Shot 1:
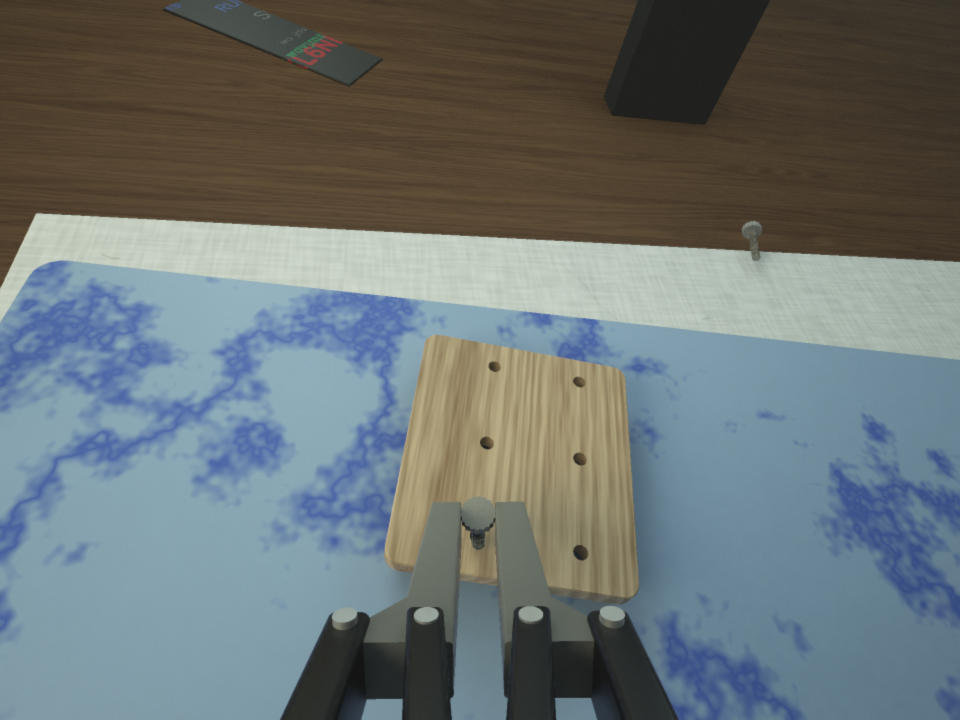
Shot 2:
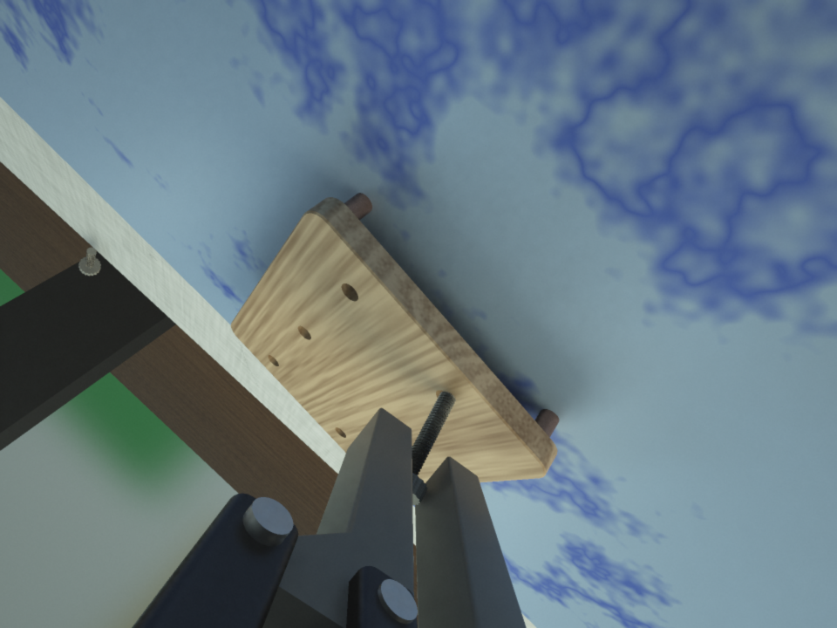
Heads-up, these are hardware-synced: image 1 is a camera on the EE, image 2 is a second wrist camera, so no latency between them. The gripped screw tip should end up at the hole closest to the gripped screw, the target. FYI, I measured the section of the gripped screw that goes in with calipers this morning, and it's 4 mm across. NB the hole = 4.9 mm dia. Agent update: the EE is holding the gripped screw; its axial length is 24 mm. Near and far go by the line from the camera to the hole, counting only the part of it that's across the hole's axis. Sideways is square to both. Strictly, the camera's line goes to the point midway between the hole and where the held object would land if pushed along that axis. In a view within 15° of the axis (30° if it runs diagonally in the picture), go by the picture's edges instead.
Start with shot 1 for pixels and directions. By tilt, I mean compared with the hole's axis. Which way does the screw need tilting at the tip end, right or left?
Left

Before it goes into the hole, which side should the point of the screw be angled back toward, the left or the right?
It should be angled back toward the left.

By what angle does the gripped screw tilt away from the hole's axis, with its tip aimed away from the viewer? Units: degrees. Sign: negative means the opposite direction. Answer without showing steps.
4.5

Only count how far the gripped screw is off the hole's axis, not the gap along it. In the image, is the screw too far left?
No

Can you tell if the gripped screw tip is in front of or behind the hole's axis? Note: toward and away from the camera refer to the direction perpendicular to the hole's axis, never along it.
In front

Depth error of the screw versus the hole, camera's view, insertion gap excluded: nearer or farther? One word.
nearer
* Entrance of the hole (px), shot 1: (477, 536)
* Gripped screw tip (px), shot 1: (478, 543)
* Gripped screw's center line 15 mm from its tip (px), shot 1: (478, 525)
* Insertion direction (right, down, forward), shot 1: [-0.17, 0.59, 0.79]
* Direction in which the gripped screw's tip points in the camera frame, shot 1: [0.00, 0.59, 0.80]
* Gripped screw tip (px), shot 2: (448, 396)
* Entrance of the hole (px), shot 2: (444, 398)
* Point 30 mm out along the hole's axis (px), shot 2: (362, 501)
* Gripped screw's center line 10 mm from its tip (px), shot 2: (429, 433)
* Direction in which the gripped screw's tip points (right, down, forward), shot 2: [0.44, -0.70, 0.56]
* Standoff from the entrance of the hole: 0.5 mm
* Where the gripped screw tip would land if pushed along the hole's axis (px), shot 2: (449, 394)
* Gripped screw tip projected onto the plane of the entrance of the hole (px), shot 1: (477, 544)

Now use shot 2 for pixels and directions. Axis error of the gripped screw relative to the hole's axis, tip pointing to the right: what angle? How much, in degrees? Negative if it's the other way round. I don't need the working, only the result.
-9.7
